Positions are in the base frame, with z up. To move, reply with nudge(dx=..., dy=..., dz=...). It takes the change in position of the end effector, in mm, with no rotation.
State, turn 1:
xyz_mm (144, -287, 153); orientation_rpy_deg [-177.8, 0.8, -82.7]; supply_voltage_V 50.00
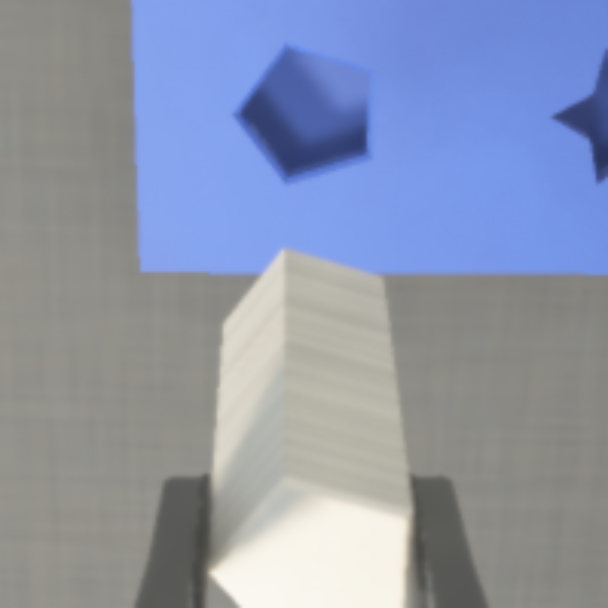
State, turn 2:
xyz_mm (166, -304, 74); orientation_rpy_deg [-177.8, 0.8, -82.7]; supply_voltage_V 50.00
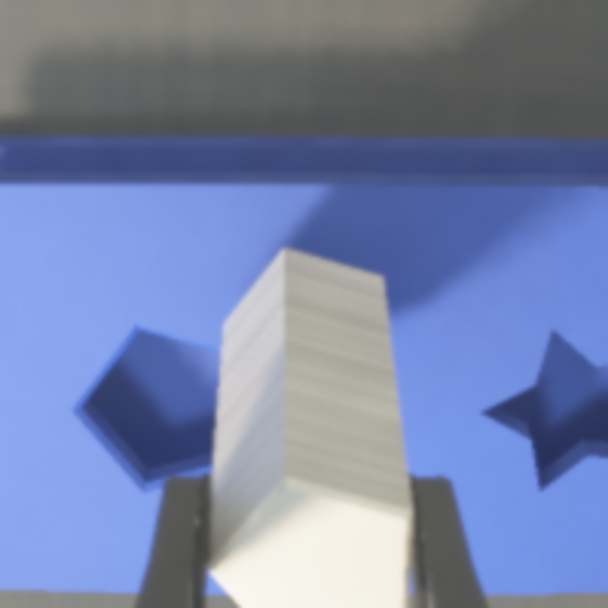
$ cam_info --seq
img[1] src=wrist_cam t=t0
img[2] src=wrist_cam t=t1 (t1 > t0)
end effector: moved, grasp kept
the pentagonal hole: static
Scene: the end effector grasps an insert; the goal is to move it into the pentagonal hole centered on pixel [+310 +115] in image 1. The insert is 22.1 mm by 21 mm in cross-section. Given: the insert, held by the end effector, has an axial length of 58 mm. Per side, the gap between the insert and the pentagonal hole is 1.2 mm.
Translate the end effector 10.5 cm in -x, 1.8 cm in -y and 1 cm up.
nudge(dx=-105, dy=-18, dz=10)
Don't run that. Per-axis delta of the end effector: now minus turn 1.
(22, -17, -79)
